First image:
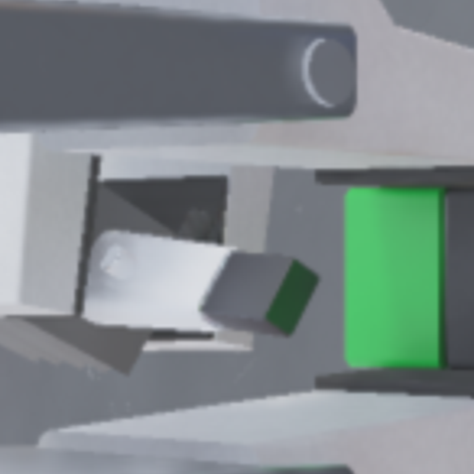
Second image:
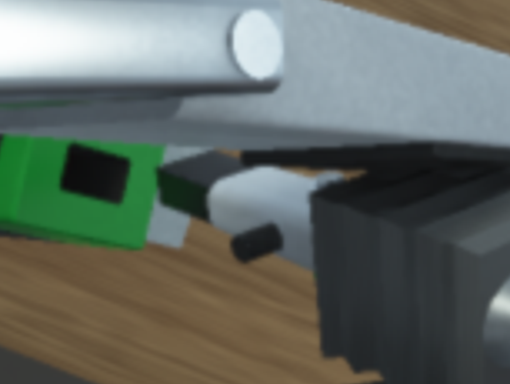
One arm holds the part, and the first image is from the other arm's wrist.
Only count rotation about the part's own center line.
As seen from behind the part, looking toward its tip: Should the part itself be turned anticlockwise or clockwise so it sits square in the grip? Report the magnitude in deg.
Clockwise, 18°

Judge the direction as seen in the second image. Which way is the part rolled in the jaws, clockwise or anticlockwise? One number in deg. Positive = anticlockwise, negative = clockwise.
18

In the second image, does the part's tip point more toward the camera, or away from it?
Away
